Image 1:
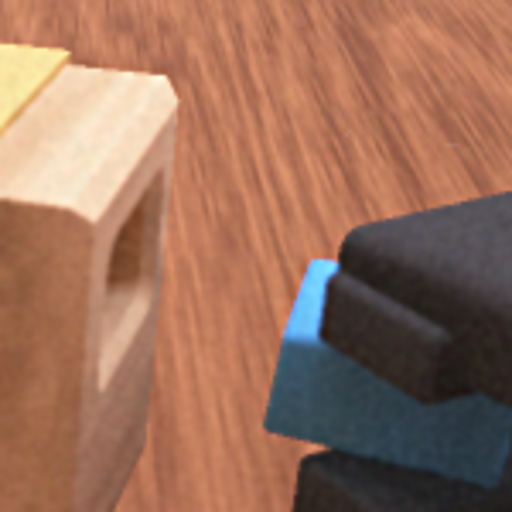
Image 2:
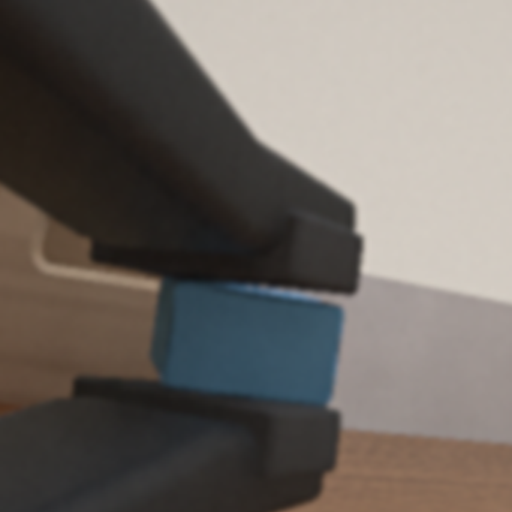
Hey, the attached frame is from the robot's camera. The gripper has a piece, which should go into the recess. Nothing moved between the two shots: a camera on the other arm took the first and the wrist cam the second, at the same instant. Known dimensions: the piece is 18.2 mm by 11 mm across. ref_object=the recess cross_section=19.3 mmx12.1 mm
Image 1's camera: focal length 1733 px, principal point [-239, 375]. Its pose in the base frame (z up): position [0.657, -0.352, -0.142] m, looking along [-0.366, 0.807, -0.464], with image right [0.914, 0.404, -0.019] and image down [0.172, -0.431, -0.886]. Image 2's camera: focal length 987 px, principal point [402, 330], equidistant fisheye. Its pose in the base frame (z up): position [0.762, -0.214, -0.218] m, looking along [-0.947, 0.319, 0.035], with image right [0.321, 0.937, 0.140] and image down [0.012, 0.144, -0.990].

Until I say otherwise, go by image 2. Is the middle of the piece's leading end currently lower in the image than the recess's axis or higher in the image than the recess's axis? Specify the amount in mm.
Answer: Lower, 13.2 mm
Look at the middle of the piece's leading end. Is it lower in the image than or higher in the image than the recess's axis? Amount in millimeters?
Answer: Lower, 13.2 mm
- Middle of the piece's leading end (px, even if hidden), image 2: [226, 328]
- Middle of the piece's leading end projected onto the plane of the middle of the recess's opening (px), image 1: [158, 321]
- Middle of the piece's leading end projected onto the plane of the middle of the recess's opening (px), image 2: [213, 327]
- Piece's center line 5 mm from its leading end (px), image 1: [340, 354]
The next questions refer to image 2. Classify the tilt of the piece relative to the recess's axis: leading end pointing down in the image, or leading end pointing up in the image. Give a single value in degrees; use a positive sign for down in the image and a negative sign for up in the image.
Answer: -4
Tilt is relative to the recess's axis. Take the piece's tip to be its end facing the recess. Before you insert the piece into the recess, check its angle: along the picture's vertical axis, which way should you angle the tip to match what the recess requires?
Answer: Down
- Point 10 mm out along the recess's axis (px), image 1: [248, 293]
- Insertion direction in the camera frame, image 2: [-0.32, -0.01, 0.95]
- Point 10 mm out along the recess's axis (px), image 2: [120, 221]
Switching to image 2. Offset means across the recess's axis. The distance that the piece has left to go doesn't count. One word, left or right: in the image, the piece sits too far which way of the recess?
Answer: right
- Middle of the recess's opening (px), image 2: [117, 228]
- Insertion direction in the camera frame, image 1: [-0.91, -0.17, 0.37]
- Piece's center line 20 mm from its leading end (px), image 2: [254, 345]
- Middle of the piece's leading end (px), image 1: [287, 342]
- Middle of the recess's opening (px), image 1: [132, 275]
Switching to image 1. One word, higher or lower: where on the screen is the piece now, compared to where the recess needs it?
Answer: lower
